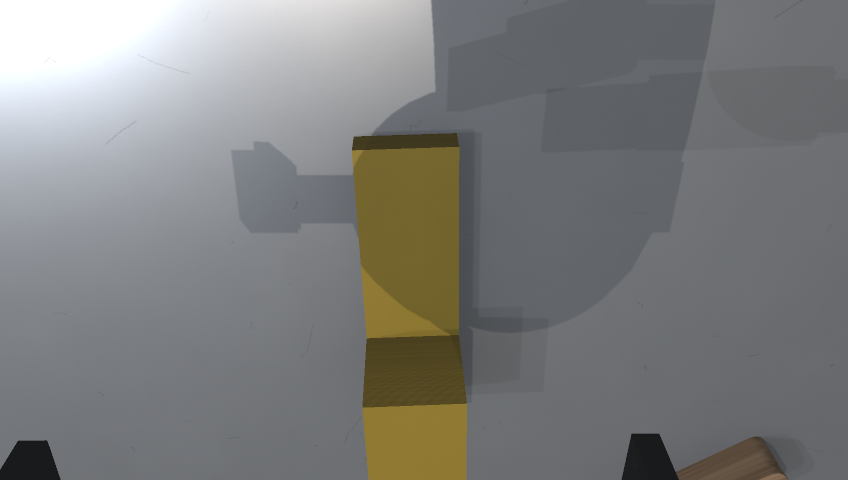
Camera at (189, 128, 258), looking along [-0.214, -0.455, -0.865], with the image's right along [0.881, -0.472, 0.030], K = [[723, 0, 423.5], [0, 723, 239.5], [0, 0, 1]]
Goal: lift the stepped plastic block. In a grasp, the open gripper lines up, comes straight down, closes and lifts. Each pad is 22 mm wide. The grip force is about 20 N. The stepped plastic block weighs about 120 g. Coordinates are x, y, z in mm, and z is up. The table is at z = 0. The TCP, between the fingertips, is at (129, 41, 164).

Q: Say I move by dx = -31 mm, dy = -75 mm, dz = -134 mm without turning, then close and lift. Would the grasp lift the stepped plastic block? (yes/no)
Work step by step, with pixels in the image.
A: Open fingertips: (270, 355) and (526, 353)
Their height above the table: 30 mm
Way in: clear.
The fingers overlap it by 26 mm from their tips.
Width at the pads: 39 mm
Once gripped, the pads press on it head-on.
Weight: about 120 g
Center of mass: (413, 345), 2 mm horizontally from the middle of where it's gripped
The pads can hold that.
Answer: yes

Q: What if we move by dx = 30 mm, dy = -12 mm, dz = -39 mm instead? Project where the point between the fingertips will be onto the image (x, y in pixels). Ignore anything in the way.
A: (496, 329)
